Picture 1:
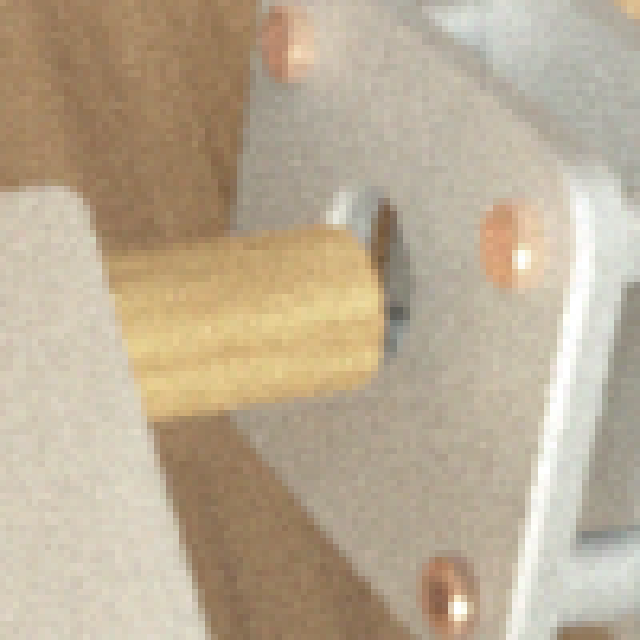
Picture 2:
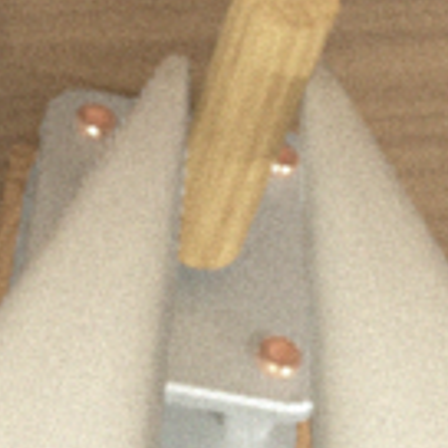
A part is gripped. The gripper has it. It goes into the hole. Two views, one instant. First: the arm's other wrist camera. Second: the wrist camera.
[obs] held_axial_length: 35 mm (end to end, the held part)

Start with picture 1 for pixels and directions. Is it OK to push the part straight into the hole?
Not yet. Tilt the part's tail end 2 degrees up in the image, pivoting on its tip. Move the part 1.6 mm up in the image and 2.6 mm farther from the camera. Then push it straight in.

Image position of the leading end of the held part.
(341, 306)

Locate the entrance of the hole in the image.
(367, 273)

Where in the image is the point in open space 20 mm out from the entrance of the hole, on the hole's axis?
(33, 307)

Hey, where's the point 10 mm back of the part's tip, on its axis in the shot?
(176, 330)

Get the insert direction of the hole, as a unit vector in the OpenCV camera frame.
[0.94, -0.10, 0.33]

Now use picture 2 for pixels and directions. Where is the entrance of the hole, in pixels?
(195, 228)

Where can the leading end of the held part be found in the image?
(200, 232)

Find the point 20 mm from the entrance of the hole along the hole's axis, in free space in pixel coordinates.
(246, 100)

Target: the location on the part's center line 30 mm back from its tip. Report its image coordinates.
(274, 31)

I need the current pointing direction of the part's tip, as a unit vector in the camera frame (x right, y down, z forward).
[-0.23, 0.67, 0.70]

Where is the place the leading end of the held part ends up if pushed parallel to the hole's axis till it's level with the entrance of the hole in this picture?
(192, 250)

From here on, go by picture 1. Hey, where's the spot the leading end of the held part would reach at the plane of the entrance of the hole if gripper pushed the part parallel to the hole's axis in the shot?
(391, 301)
